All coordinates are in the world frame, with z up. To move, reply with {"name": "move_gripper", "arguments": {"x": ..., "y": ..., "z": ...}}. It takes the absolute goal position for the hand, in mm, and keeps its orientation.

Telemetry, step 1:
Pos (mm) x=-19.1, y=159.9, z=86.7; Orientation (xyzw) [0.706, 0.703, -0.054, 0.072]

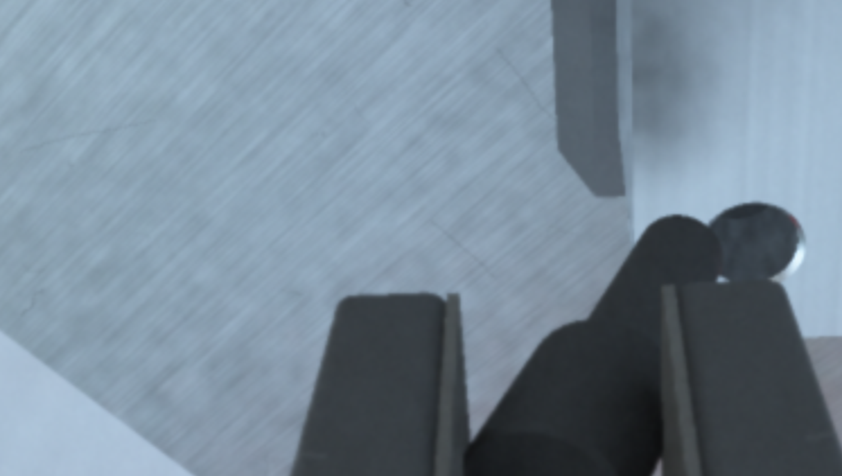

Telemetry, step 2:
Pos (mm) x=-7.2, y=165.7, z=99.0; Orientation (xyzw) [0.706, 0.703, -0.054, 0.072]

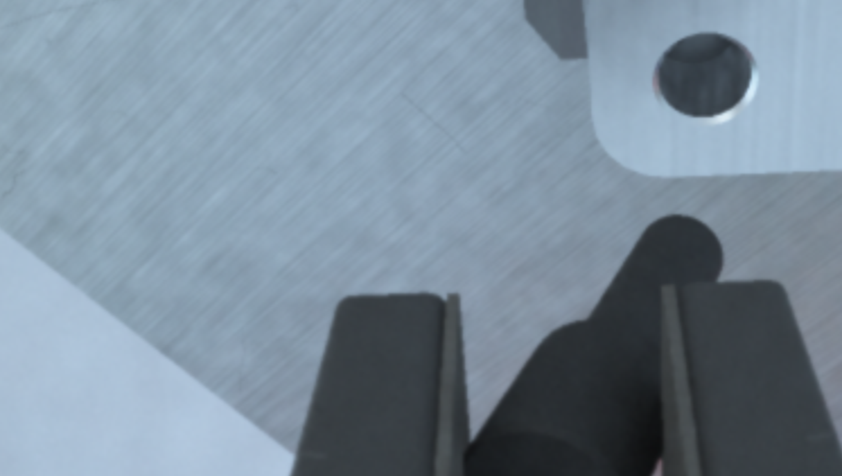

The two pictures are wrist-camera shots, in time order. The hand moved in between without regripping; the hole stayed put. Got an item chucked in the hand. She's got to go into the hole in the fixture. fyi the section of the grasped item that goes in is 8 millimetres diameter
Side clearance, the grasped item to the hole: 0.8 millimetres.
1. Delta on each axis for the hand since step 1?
x=11.9, y=5.8, z=12.3
